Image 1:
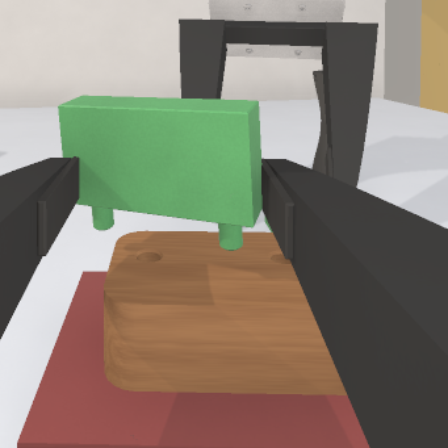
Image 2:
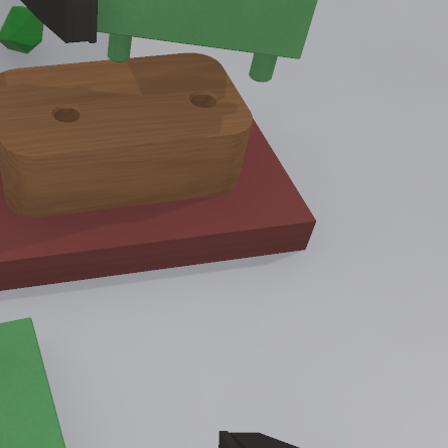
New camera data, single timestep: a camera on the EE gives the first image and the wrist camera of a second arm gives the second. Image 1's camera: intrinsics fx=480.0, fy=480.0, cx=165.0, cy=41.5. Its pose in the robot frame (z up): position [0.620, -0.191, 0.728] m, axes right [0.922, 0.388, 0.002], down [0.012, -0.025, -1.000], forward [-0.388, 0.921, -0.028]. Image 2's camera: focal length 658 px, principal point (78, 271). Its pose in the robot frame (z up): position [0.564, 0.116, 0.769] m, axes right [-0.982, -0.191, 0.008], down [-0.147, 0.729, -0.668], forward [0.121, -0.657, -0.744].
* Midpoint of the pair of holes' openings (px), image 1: (215, 256)
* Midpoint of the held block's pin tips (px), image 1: (164, 235)
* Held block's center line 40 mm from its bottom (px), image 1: (154, 105)
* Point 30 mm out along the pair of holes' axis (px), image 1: (216, 159)
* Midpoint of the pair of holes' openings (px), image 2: (136, 106)
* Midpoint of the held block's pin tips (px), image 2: (188, 67)
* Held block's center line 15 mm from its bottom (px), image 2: (197, 16)
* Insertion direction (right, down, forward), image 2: [-0.01, 0.67, 0.74]
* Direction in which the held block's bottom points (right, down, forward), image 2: [-0.06, 0.74, 0.68]
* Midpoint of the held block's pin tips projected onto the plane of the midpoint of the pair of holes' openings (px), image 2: (184, 92)
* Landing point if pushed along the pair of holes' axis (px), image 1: (163, 262)
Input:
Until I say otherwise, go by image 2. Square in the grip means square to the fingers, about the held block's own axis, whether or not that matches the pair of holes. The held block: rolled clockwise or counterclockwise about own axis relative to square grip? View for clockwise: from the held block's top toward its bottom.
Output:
Clockwise
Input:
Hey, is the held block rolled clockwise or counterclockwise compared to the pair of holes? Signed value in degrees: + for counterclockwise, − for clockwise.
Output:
-22
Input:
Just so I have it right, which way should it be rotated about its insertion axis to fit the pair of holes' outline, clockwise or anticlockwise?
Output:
Anticlockwise
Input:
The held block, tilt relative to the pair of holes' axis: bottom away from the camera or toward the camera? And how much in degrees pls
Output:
Toward, 6°
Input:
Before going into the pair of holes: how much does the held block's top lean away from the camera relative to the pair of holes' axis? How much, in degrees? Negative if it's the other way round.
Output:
6
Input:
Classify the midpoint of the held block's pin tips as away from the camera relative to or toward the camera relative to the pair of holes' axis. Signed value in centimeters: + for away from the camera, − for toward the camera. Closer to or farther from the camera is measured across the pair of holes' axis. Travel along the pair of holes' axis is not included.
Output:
0.94
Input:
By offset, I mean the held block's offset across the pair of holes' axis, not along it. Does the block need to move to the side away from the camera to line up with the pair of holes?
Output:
No
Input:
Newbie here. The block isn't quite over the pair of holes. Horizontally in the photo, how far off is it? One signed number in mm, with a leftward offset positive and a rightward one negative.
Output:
-13.6 mm
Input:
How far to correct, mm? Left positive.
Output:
13.6 mm
